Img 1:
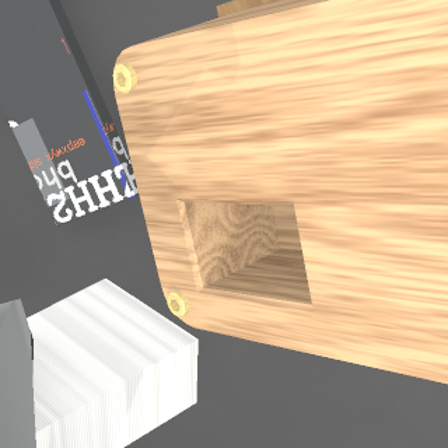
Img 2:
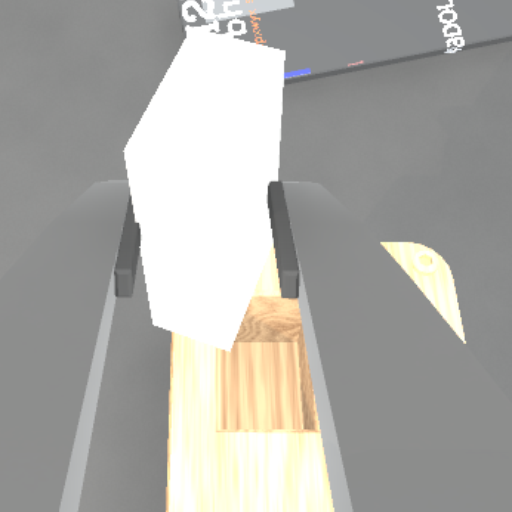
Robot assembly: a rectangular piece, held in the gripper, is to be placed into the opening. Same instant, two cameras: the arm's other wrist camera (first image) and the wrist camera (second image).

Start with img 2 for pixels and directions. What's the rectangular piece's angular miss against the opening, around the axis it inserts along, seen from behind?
21 degrees clockwise
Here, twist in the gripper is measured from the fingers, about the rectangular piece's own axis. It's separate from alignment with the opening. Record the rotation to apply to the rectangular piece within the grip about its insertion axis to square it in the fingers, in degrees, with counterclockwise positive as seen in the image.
+21°
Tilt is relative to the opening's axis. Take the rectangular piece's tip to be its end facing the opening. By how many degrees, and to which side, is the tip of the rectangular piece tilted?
2° to the right
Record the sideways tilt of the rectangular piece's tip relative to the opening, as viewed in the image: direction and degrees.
Right, 2°
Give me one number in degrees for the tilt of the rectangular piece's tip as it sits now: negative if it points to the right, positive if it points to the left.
-2°
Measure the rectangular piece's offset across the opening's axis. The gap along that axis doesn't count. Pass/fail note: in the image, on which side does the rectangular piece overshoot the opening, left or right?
Left
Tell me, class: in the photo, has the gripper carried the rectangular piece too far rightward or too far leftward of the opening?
It has carried it too far leftward.
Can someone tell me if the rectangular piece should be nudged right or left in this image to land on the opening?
It should be nudged right.
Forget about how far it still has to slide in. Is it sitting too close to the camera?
No
